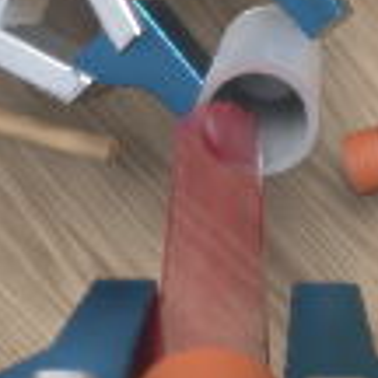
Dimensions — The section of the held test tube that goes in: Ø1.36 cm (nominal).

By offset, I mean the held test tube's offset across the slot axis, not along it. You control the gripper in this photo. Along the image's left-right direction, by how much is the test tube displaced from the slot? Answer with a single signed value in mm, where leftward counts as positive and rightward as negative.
+5 mm
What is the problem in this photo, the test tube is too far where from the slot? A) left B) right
A
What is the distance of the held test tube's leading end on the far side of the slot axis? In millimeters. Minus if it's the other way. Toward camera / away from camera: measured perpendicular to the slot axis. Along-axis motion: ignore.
4
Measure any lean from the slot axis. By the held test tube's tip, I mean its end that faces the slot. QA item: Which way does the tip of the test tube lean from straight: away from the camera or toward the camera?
The tip leans 5.1° toward the camera.
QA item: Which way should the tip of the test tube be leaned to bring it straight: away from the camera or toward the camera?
The tip should be leaned 5.1° away from the camera.
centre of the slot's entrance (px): [256, 119]
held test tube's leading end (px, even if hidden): [218, 135]
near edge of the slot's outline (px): [269, 74]
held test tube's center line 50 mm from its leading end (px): [211, 360]
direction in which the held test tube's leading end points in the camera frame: [-0.08, -0.65, 0.76]
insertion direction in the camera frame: [0.02, -0.55, 0.83]
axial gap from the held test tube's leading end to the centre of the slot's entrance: 2 mm
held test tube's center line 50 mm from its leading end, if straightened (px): [161, 320]
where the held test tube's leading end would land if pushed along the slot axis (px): [219, 130]
